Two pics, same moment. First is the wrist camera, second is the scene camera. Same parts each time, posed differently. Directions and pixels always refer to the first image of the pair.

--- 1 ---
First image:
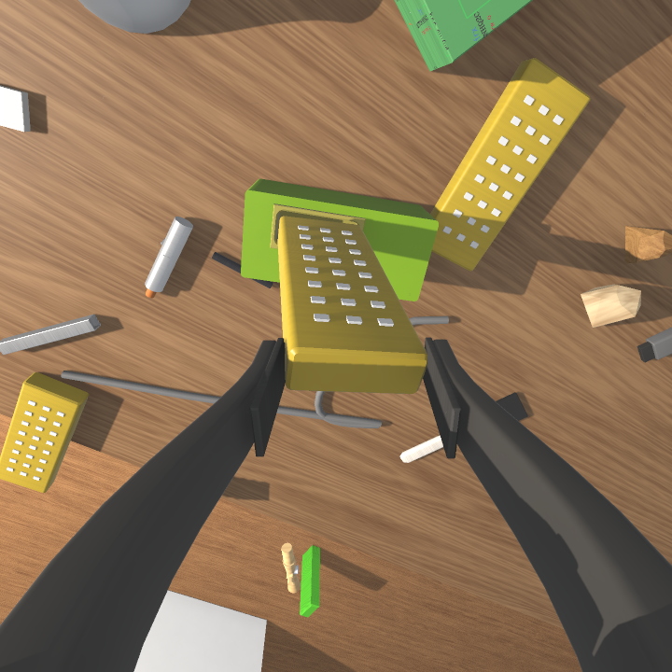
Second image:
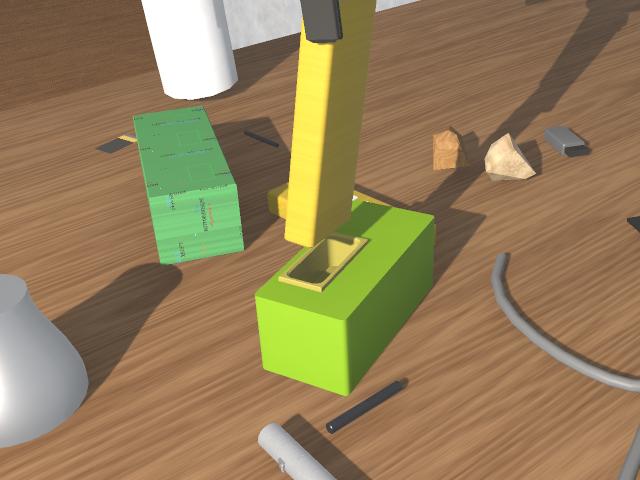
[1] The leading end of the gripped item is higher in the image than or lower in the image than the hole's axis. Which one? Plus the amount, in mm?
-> Higher, 3 mm
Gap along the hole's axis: 15 mm

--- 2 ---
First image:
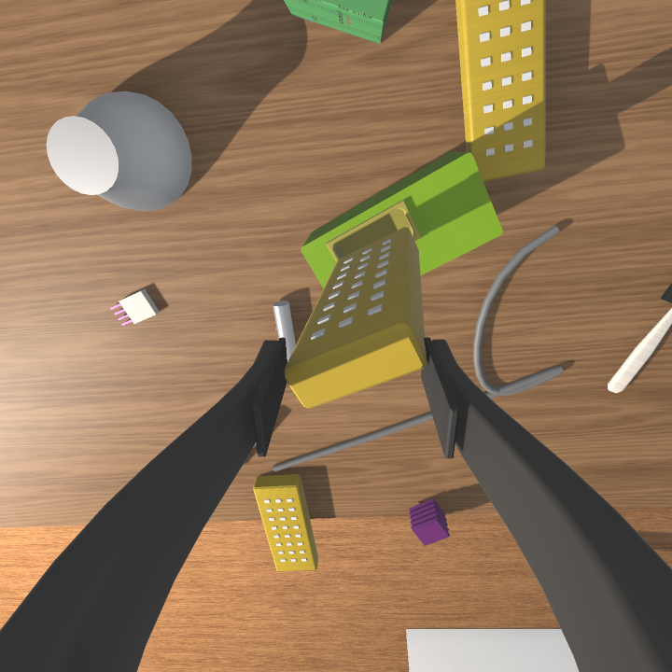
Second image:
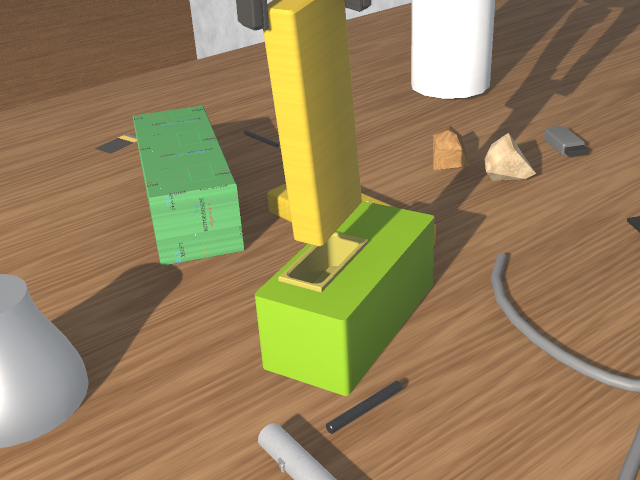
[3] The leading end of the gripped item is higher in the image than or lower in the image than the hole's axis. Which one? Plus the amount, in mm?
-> Lower, 4 mm
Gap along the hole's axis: 23 mm

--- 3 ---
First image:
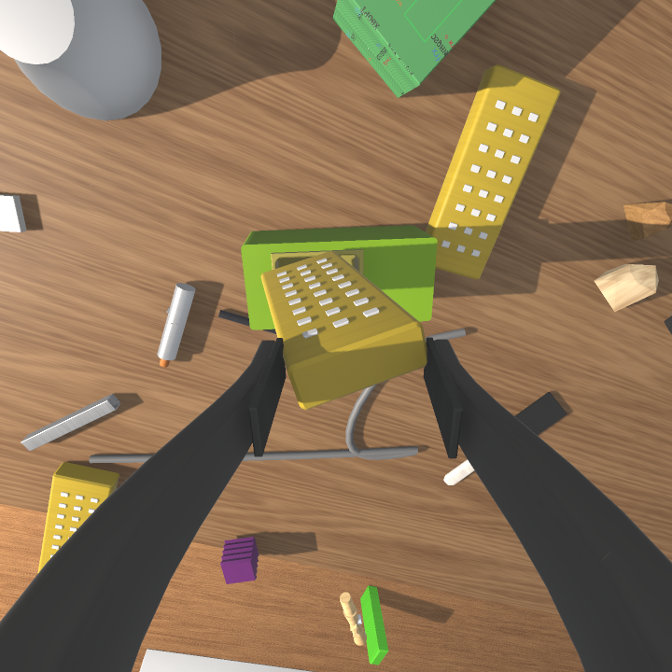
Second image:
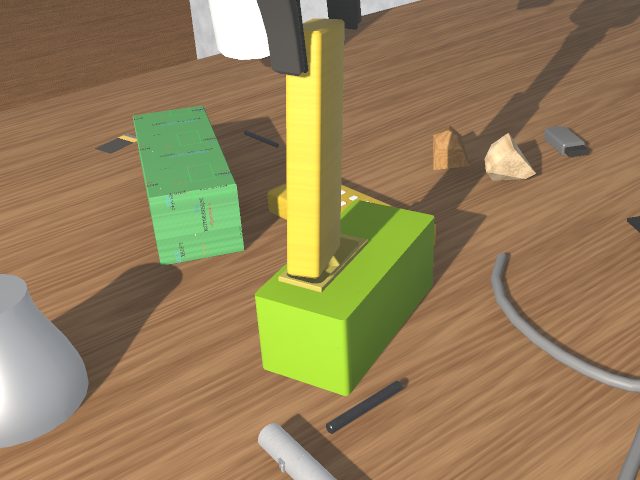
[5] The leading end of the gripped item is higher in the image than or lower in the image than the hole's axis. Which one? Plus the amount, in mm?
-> 0 mm
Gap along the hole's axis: 3 mm

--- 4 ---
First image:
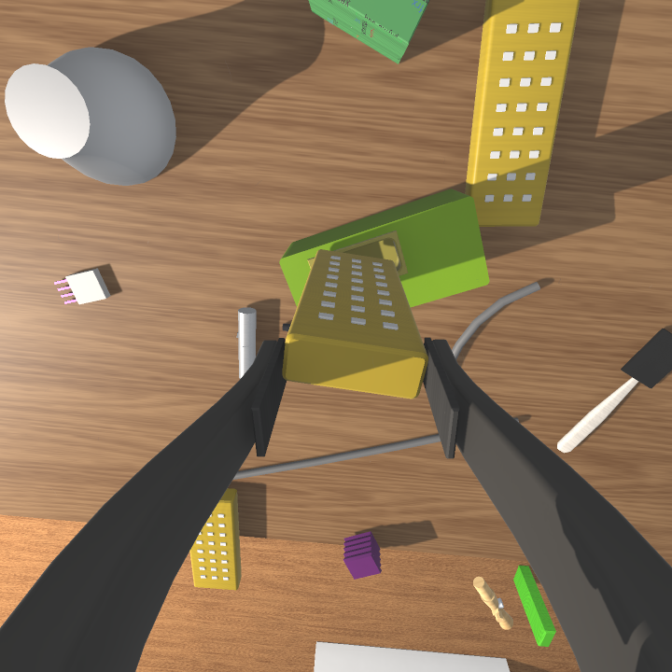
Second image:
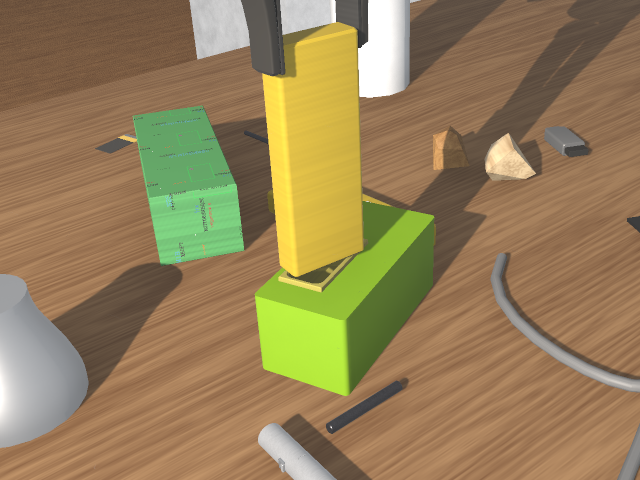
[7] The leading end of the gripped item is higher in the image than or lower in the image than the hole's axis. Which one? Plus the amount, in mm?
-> Lower, 1 mm
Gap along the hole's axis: 1 mm
